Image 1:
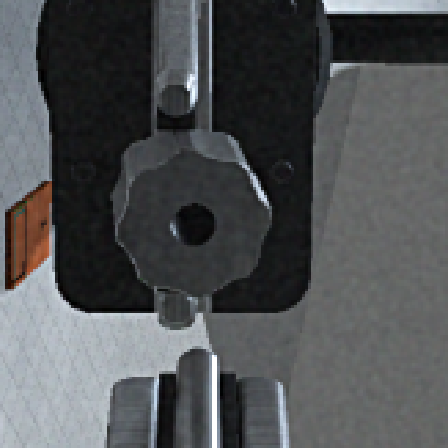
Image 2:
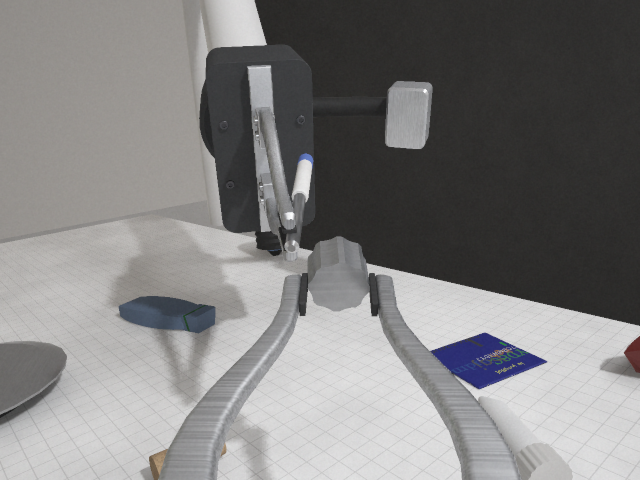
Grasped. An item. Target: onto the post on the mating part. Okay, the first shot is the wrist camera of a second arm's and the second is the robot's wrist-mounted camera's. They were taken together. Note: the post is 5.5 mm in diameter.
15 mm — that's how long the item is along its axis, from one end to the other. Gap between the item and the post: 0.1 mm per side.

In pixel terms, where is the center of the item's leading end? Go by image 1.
[194, 225]
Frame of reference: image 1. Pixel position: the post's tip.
[197, 364]
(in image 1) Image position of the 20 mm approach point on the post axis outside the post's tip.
[197, 317]
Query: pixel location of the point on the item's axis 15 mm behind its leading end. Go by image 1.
[184, 193]
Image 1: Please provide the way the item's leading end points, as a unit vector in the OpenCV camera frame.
[0.09, 0.33, -0.94]
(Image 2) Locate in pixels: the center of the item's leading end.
[336, 260]
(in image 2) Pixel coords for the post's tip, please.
[291, 248]
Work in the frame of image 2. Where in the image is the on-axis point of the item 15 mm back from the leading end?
[338, 287]
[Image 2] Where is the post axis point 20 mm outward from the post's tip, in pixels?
[286, 278]
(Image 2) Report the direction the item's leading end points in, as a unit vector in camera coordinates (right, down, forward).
[-0.02, -0.55, 0.83]
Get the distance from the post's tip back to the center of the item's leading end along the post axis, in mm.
7.7 mm
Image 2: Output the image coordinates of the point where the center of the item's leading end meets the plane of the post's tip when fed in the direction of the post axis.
[336, 249]
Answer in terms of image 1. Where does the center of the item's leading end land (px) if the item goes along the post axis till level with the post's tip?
[193, 240]
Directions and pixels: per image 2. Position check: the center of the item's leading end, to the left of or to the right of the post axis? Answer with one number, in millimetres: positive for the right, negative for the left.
+16.5
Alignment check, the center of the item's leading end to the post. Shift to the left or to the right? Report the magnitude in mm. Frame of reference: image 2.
left, 16.5 mm
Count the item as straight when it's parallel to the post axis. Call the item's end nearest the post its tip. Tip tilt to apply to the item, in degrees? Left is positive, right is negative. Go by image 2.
-4°
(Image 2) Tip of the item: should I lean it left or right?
Right.
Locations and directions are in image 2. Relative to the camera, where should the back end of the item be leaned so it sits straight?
Toward the camera
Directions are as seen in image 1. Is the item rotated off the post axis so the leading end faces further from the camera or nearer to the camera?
further
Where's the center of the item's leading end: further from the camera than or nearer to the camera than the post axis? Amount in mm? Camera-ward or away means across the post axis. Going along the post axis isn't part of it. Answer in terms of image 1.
nearer, 16.6 mm
